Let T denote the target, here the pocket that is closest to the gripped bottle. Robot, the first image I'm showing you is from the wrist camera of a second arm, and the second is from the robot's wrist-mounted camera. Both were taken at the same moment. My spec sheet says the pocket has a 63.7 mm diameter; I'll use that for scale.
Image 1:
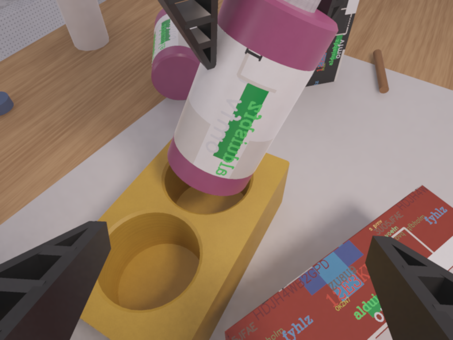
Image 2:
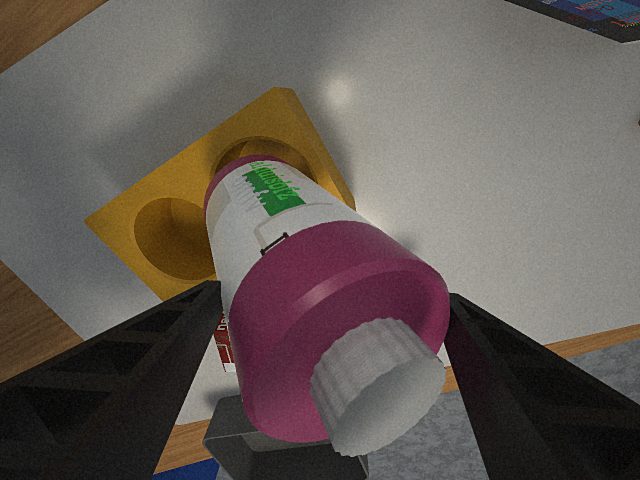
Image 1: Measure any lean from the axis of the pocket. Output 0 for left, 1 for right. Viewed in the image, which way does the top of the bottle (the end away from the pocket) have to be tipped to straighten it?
0
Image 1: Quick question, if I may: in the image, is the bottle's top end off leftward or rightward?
It is off 25° rightward.
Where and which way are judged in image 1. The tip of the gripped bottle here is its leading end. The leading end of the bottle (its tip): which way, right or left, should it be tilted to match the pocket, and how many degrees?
Right, 25°
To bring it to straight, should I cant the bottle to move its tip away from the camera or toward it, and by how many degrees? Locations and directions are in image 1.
Tip away from the camera, 10°
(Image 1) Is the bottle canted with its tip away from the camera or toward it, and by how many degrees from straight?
Tip toward the camera, 10°
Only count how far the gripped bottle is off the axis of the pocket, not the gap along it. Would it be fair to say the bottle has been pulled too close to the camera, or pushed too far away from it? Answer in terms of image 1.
pulled
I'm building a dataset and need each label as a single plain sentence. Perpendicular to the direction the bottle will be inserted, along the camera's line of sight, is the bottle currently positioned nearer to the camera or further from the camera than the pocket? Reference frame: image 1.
It is positioned nearer to the camera.
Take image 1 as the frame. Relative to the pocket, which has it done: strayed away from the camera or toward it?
toward
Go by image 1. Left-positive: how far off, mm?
-0.9 mm
